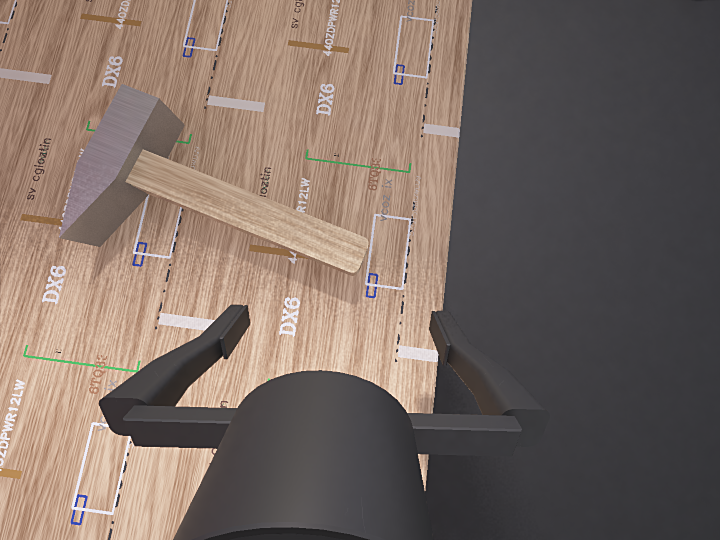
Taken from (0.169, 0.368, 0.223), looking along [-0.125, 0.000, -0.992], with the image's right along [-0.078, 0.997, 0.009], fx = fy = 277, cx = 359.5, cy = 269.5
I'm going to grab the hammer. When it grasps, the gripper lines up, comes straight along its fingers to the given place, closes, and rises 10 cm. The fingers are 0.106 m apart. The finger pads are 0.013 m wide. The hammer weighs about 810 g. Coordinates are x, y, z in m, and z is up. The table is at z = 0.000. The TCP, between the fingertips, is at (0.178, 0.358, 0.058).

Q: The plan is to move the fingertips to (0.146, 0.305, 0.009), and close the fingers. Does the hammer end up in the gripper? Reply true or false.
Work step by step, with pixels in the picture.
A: Open fingertips: (211, 266) and (347, 270)
Their height above the table: 0.009 m
Way in: a finger hits the hammer at (351, 272).
Answer: false

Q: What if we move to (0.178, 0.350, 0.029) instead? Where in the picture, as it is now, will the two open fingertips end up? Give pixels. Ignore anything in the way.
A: (254, 312) and (408, 317)

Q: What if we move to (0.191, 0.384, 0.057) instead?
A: (291, 341) and (473, 346)

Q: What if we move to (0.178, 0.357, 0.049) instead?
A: (252, 313) and (424, 318)

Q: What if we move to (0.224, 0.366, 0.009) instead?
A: (277, 376) and (420, 380)

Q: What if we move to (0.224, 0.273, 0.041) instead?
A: (114, 377) and (284, 382)

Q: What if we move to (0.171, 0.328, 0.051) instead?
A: (207, 299) and (379, 304)

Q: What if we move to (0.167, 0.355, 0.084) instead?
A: (225, 295) and (439, 301)
